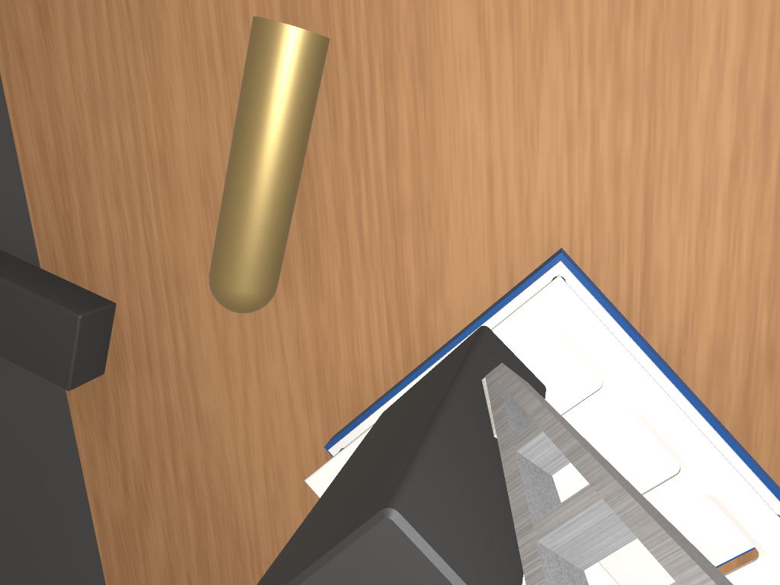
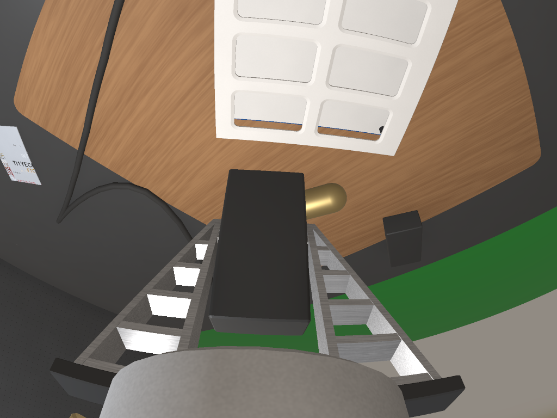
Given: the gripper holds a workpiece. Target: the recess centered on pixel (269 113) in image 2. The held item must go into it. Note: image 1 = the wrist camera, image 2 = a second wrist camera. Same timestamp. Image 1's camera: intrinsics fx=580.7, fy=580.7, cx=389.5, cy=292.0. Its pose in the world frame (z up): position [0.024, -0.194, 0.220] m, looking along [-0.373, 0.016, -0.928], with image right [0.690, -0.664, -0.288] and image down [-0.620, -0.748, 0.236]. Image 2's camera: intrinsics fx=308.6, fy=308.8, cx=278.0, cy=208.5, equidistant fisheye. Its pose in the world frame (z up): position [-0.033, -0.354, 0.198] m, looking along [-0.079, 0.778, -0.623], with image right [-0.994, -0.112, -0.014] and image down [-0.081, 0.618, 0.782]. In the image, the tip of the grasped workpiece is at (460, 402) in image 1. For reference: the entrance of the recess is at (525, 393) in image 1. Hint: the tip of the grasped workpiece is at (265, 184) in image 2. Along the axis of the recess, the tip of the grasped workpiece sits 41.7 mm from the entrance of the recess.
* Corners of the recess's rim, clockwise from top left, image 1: (451, 401), (551, 324), (607, 385), (502, 457)
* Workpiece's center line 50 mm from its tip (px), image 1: (410, 511)
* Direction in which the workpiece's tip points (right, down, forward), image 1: [0.30, -0.23, 0.93]
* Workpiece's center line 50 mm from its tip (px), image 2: (262, 263)
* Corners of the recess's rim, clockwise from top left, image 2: (234, 92), (307, 98), (301, 132), (233, 127)
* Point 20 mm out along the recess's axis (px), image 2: (268, 132)
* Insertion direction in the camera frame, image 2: [0.01, -0.78, 0.62]
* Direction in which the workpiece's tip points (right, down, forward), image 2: [0.01, -0.79, 0.61]
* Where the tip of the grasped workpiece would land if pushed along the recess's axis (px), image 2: (268, 138)
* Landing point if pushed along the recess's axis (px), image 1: (482, 350)
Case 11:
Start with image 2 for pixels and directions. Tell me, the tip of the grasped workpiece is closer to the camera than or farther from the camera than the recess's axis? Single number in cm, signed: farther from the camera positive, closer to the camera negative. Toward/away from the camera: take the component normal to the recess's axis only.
2.01
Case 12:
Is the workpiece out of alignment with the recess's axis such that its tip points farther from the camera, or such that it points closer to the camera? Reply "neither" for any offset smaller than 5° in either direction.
neither
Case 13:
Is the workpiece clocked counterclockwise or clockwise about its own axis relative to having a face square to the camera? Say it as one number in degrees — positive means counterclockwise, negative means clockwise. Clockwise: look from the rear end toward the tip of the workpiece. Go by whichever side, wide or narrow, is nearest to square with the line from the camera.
0
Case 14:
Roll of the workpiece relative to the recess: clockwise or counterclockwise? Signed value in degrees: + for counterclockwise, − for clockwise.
2
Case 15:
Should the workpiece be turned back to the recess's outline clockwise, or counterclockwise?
clockwise
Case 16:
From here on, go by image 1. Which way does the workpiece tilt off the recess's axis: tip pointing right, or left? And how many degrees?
Right, 1°
